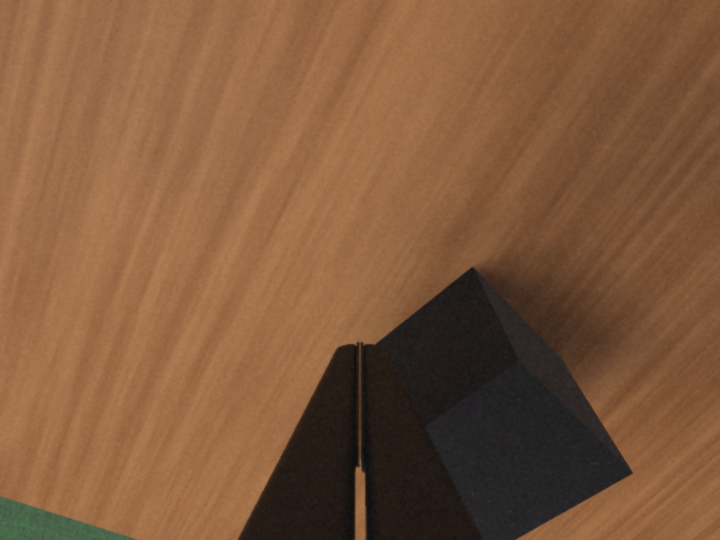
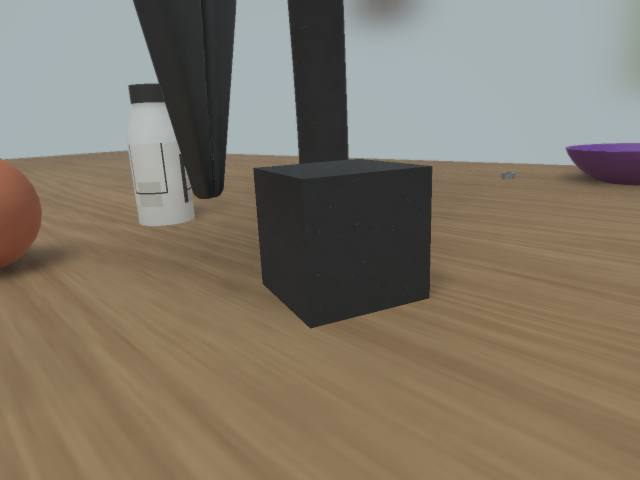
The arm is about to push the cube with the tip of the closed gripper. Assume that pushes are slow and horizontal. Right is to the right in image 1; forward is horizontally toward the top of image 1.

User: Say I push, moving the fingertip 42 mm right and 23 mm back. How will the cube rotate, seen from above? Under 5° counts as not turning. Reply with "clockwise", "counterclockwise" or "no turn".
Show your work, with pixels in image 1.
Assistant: The push goes from (359, 351) to (511, 420).
In image 1, it goes mostly right.
The center of mass is at (476, 405). Projected to the push's height, it's at (492, 454).
The push's line passes above the center of mass.
Pushing right, above the center of mass, turns it clockwise.
Answer: clockwise

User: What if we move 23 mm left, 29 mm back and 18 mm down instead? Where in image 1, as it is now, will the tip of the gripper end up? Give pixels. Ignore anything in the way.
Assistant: (286, 394)

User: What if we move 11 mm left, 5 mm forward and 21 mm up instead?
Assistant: (310, 388)

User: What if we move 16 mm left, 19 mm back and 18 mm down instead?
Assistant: (308, 368)

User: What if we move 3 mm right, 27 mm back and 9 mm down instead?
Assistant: (368, 410)

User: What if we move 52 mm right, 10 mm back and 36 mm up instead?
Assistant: (621, 499)

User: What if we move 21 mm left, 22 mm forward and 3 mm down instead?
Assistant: (275, 270)
